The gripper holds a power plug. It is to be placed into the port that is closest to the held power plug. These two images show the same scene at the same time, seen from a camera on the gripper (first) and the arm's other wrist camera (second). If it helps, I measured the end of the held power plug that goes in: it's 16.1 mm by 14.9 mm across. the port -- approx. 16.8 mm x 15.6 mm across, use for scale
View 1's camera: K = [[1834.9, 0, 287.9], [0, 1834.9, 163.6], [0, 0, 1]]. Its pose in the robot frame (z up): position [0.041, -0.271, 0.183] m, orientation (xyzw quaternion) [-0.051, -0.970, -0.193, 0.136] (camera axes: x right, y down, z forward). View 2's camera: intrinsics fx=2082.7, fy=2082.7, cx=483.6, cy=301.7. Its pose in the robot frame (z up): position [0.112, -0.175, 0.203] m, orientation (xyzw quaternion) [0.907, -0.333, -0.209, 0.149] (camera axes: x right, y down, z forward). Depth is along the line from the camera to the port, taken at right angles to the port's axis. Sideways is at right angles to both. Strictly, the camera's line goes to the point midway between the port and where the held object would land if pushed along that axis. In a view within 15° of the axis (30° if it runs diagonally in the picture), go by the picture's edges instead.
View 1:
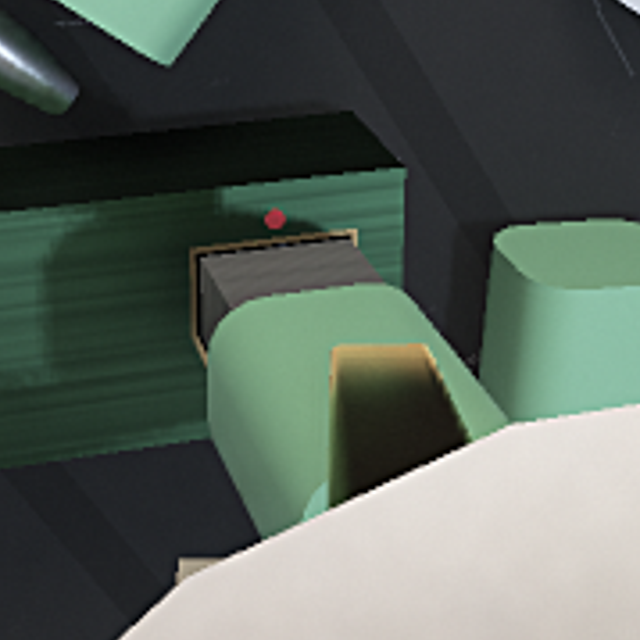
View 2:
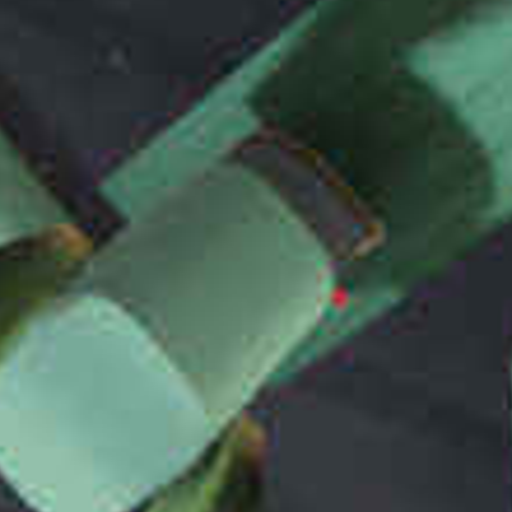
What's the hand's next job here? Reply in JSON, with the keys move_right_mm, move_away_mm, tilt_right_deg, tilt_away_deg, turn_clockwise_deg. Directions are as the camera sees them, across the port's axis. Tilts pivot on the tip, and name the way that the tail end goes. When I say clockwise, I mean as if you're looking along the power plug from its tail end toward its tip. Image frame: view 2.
{"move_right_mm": 0.0, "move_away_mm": -0.1, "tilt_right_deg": 0, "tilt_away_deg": 0, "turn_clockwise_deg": 0}

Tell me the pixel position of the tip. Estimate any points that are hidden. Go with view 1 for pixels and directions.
(275, 312)

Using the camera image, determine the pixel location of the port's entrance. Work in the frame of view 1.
(274, 311)

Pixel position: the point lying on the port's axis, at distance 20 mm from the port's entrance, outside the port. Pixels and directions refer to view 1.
(333, 402)

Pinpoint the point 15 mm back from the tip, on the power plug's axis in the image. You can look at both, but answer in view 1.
(318, 378)

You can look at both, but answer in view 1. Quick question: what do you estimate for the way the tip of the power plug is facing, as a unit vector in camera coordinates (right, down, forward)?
[-0.28, -0.36, 0.89]

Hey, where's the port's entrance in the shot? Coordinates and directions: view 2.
(273, 218)

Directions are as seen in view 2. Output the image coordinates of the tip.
(272, 219)

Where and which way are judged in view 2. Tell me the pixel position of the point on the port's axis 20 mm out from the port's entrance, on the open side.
(196, 296)

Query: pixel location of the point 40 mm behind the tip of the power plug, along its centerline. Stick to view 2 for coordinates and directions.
(103, 391)

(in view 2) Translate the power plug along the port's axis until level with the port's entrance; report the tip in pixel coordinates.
(273, 218)

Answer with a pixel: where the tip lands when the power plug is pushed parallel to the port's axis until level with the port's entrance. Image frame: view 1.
(275, 311)
